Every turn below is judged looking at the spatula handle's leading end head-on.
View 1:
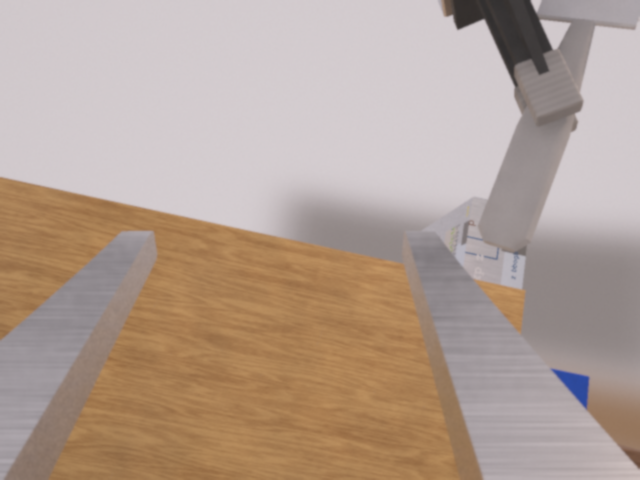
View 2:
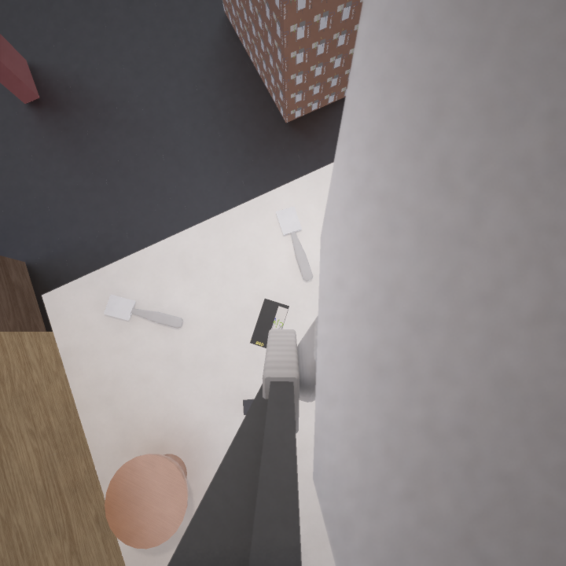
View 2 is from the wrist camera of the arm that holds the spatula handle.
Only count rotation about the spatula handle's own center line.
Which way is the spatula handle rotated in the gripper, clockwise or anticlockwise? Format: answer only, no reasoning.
Anticlockwise
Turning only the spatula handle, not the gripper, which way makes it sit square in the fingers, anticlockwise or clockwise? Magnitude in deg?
Clockwise, 4 deg
